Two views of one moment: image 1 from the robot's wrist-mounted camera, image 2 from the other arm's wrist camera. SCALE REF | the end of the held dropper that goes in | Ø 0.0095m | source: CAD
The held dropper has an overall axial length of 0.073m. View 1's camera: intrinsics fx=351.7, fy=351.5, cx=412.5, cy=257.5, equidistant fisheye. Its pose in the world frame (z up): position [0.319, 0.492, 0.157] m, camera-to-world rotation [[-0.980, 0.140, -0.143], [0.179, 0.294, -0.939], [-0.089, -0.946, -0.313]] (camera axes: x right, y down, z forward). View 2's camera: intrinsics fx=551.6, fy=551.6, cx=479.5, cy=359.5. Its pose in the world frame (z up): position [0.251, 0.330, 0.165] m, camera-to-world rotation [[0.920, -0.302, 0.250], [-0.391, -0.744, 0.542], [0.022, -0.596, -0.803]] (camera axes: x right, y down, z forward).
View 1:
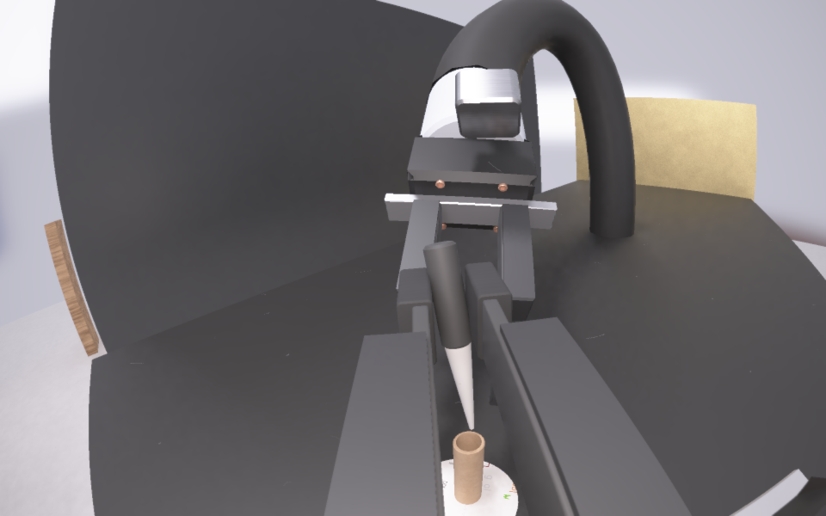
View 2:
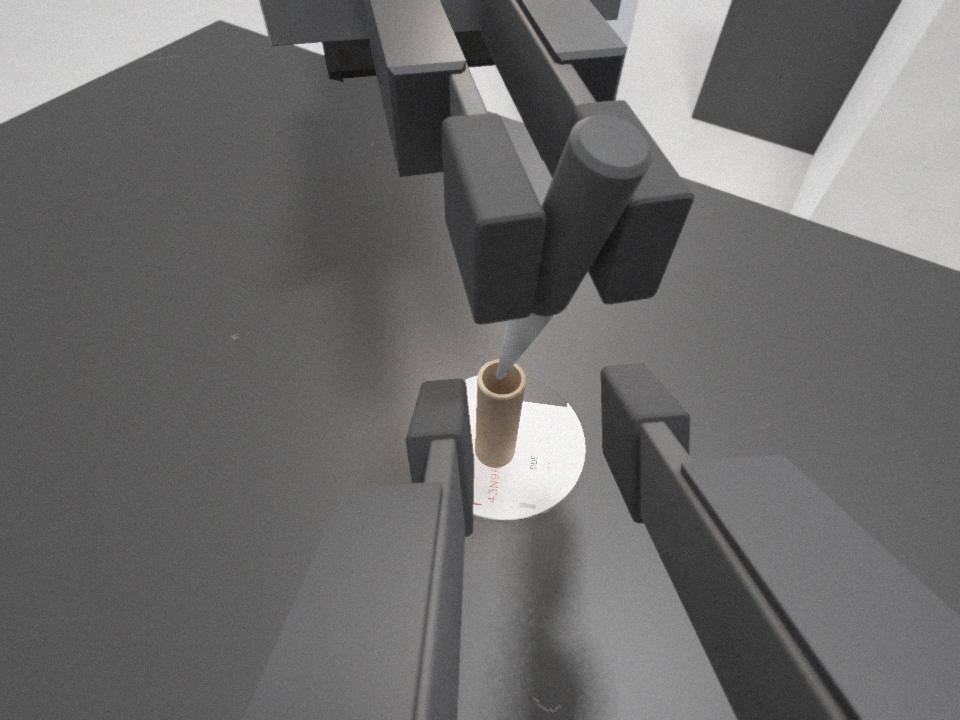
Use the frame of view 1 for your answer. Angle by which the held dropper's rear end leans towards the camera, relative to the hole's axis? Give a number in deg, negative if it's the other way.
-11

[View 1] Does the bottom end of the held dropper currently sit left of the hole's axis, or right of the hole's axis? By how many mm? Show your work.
Bottom at (471, 428), hole at (468, 441)
Gap along the axis ≈ 5.2 mm
Pushed straight in, it lands at (471, 436)
Its miss has a component of 2.9 px right
Scale that way ≈ 2.52 px/mm
Offset = 2.9 / 2.52 = 1.2 mm
Final answer: right, 1.2 mm

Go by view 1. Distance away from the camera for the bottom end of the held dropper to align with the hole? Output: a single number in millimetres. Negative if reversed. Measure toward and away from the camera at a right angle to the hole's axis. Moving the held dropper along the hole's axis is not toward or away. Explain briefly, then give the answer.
View 1: bottom at (471, 428), hole at (468, 441)
View 2: bottom at (499, 375), hole at (501, 378)
Let g be the gap along the axis, d the offset away from view 1's camera, and s the offset to the right in view 1
s ≈ 1.1 mm
In view 1 it looks 5.6 mm out along the axis: 0.66 g + 0.75 d = 5.6
In view 2 it looks 0.5 mm out along the axis: 0.57 g - 0.81 d - 0.15 s = 0.5
Solving: g = 5.2 mm, d = 2.9 mm
Final answer: -2.9

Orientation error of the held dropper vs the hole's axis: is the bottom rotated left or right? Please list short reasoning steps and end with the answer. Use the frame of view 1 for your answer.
Bottom at (471, 428)
50 mm back along its center line: (451, 309)
If it were straight, that would be at (471, 317)
The difference has a component of 20.5 px left
At about 3.03 px/mm, that's 20.5 / 3.03 = 6.8 mm
Its rear end leans asin(6.8 / 50) = 8° that way, so its bottom points right
Final answer: right

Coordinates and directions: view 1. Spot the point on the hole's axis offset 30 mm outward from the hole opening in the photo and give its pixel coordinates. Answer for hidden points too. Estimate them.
(468, 385)

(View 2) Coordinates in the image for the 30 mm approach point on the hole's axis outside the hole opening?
(509, 297)

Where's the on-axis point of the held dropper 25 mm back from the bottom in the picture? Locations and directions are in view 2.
(524, 325)

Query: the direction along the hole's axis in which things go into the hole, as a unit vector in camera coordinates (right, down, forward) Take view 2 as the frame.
[-0.02, 0.60, 0.80]

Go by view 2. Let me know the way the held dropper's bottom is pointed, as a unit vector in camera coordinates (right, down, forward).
[-0.17, 0.44, 0.88]

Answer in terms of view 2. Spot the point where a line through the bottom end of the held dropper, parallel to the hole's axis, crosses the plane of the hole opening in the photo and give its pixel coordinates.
(498, 387)
